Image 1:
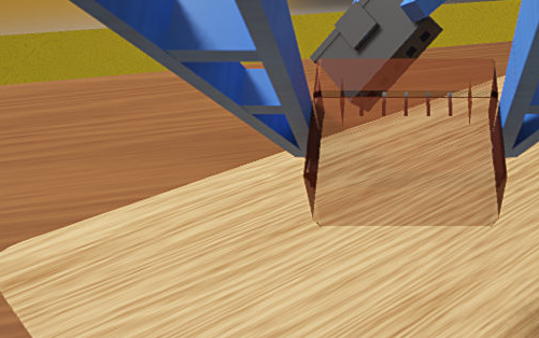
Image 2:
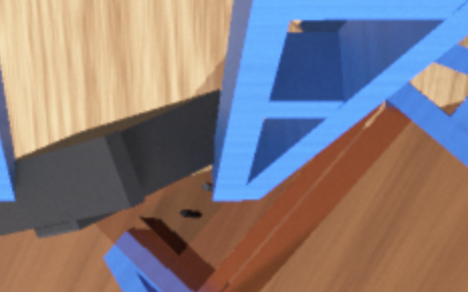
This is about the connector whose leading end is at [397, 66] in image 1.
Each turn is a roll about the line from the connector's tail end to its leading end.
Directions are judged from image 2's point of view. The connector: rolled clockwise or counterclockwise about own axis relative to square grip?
Counterclockwise
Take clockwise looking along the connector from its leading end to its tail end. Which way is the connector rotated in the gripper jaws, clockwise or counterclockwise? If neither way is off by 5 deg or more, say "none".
Clockwise
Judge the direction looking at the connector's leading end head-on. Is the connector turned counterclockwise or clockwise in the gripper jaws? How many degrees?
Clockwise, 29 deg
